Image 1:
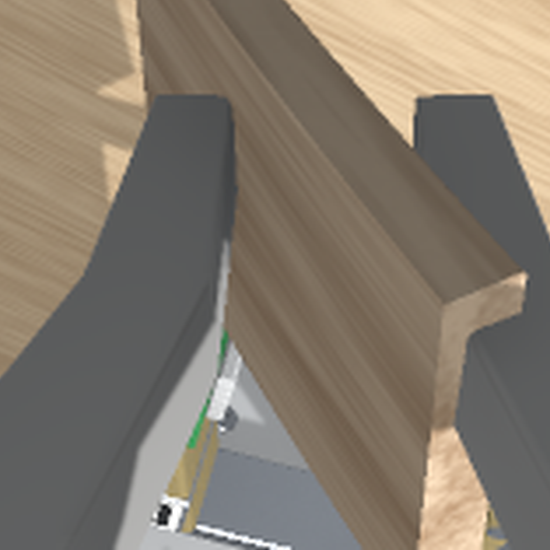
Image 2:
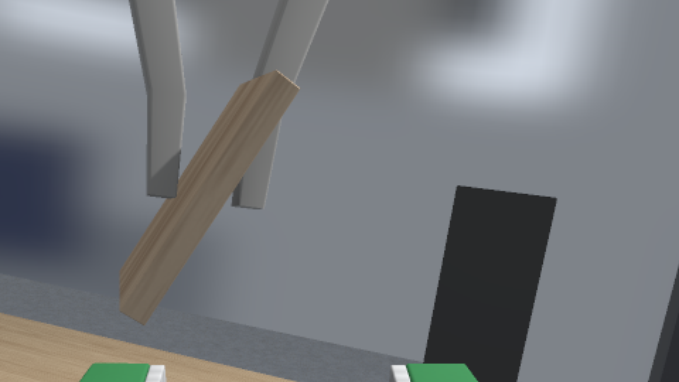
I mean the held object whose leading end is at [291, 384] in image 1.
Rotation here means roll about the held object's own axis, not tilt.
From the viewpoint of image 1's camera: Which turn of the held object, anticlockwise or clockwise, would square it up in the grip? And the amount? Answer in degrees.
clockwise, 27°

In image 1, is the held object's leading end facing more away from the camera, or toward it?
away

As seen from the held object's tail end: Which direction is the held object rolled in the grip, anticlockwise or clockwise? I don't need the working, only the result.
anticlockwise

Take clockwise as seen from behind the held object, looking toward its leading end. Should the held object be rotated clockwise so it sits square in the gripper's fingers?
yes
